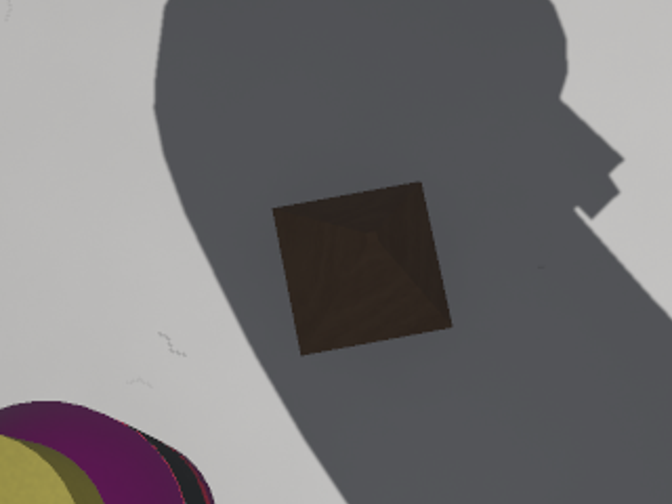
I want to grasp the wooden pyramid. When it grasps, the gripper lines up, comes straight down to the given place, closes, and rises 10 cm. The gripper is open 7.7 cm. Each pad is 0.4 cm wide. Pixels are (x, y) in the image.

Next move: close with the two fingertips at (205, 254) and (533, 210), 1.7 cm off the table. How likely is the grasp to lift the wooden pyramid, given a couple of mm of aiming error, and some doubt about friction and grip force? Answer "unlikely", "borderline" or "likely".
borderline
